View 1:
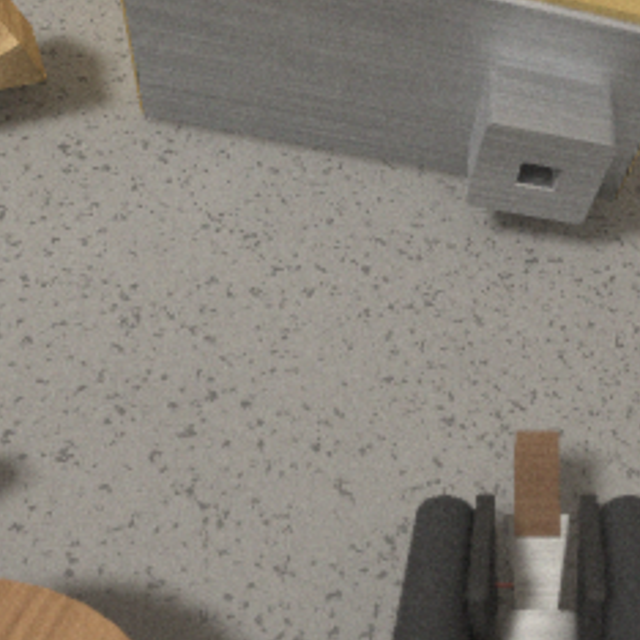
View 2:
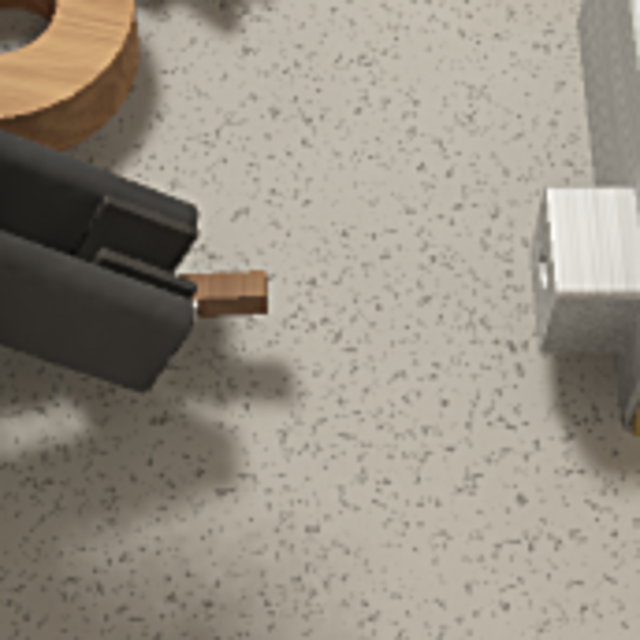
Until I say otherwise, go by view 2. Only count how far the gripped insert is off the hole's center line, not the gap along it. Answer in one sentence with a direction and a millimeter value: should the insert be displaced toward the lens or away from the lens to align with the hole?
It should be displaced 3.2 mm toward the lens.
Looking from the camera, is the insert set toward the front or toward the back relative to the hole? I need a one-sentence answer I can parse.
It is set toward the back.
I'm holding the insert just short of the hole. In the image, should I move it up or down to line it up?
up
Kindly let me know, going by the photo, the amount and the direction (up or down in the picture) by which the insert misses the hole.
Down, 3.3 mm
